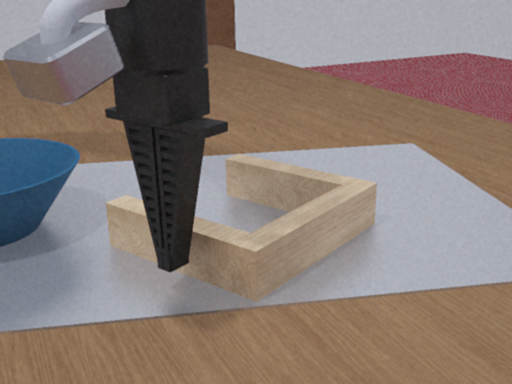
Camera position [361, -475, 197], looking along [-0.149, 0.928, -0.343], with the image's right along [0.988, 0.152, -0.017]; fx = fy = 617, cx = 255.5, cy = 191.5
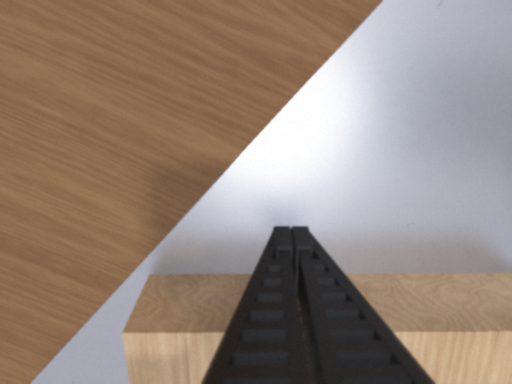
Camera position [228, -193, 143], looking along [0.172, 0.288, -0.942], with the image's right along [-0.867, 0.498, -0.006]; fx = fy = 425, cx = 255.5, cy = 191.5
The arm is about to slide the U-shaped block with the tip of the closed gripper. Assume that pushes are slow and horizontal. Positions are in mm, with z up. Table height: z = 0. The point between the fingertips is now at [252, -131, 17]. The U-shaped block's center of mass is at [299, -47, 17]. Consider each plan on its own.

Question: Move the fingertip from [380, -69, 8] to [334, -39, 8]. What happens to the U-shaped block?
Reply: It slides, and turns counterclockwise by about 10° (seen from above).

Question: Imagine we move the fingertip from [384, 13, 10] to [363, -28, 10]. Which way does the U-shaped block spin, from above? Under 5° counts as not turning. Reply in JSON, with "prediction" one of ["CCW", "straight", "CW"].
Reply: {"prediction": "CW"}

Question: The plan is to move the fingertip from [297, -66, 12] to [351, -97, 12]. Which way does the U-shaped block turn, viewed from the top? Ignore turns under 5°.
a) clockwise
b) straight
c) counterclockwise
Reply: c

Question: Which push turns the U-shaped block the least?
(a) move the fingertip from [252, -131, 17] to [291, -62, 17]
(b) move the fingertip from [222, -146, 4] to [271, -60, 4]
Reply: (a)

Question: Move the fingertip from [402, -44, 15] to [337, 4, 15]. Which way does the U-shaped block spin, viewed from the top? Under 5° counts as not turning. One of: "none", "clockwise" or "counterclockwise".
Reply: counterclockwise

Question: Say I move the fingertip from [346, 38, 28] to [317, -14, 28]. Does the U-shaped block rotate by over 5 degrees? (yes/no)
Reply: no
